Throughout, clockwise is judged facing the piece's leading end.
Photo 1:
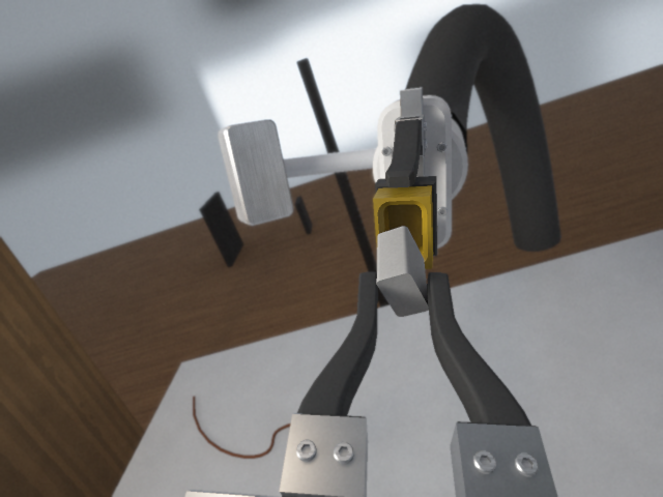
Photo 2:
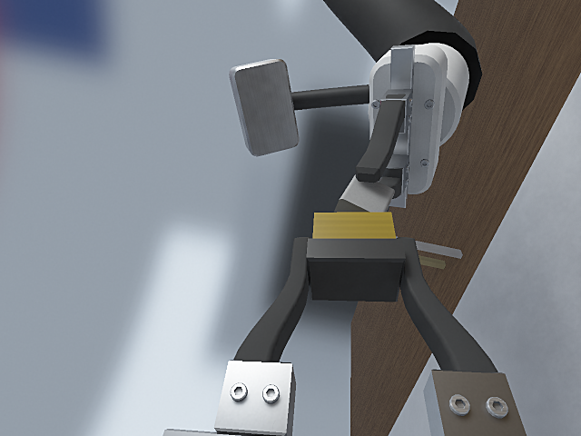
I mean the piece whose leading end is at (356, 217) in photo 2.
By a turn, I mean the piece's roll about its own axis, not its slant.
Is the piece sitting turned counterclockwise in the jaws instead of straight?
No
